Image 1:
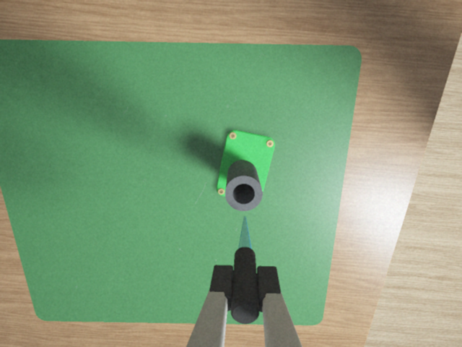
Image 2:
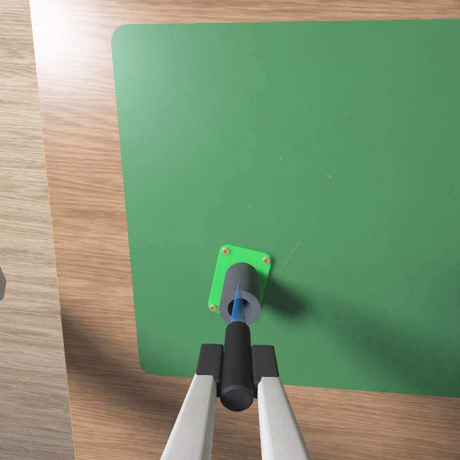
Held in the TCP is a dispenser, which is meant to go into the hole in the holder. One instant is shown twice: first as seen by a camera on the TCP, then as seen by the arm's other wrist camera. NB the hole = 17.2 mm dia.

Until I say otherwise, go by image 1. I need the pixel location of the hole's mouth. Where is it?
(243,194)
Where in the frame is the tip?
(244,217)
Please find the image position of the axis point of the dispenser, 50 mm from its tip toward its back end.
(244,256)
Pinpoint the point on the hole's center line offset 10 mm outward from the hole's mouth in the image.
(244,199)
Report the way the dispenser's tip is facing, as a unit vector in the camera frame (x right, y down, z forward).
[0.03, -0.27, 0.96]
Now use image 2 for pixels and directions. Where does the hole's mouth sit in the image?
(239,309)
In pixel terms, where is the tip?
(238,285)
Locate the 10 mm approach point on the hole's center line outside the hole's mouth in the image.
(239,317)
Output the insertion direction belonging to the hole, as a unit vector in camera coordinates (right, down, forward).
[0.08, -0.28, 0.96]
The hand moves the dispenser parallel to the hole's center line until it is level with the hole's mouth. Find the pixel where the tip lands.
(238,284)
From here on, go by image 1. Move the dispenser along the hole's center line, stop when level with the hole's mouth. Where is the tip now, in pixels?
(244,216)
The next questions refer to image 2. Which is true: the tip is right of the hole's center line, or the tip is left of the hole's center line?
left
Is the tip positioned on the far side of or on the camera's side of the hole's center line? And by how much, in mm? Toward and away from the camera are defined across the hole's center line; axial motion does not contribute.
camera's side, 18.9 mm
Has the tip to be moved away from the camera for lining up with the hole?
yes
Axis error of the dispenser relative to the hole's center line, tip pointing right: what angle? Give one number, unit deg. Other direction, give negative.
-2
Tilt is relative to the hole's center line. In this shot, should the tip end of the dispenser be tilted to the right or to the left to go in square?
It should be tilted to the right.
